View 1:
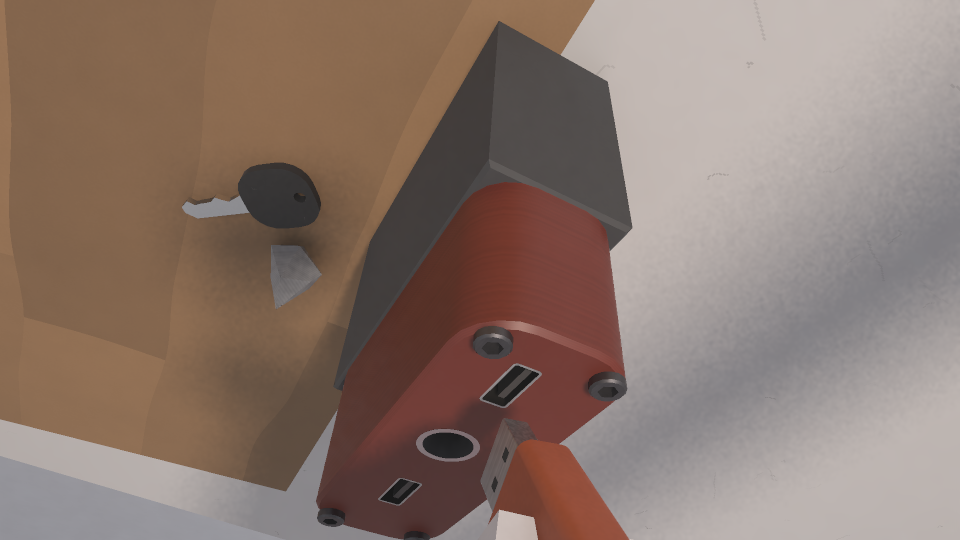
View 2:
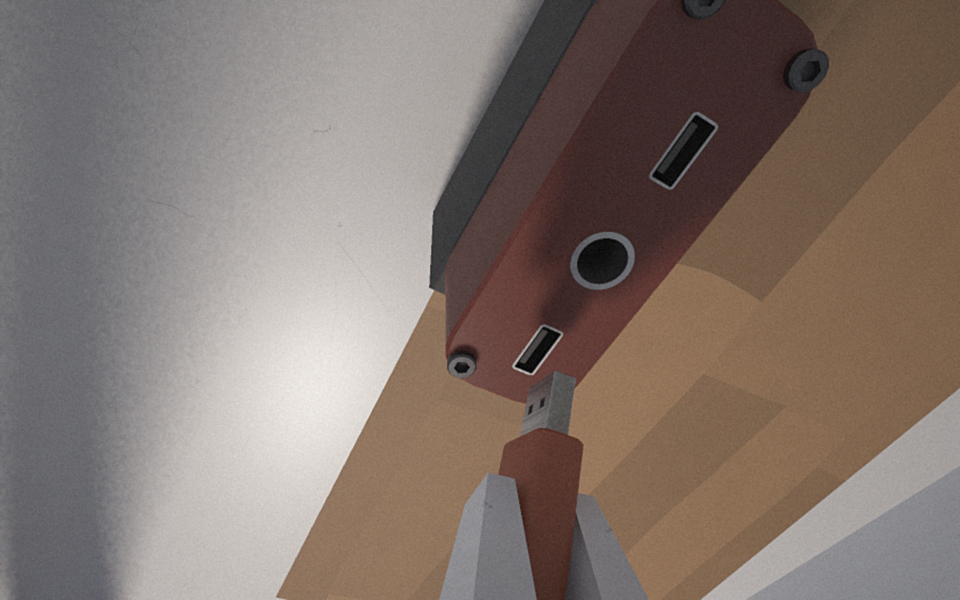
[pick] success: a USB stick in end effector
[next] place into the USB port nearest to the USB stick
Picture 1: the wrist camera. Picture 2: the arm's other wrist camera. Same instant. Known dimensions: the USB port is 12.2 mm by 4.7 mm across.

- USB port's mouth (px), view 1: [509, 386]
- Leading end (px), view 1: [503, 451]
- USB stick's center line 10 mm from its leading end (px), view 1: [521, 488]
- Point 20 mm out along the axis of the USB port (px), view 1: [507, 495]
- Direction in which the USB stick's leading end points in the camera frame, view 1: [-0.23, -0.29, 0.93]
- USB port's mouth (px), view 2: [537, 350]
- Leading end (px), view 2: [551, 382]
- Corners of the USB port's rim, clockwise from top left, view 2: [543, 325], [561, 333], [531, 373], [513, 366]
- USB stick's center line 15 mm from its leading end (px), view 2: [538, 459]
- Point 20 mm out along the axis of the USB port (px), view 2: [555, 416]
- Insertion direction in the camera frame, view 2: [-0.05, -0.50, 0.87]
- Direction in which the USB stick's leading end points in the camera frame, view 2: [0.23, -0.83, 0.51]
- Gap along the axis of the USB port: 11.9 mm
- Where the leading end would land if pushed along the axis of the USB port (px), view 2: [541, 346]
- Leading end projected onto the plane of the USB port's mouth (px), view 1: [505, 390]
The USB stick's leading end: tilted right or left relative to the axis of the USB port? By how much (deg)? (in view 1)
17° left
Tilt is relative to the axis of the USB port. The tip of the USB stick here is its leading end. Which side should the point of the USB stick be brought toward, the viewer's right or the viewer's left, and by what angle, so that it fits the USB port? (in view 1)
The viewer's right, 17°
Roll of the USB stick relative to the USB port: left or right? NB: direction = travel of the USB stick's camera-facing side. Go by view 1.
Left
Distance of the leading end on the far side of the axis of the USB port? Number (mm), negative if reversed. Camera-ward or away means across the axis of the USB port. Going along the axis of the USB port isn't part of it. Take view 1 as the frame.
1.2
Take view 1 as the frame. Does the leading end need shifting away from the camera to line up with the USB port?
No
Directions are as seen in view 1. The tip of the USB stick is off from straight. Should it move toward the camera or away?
toward
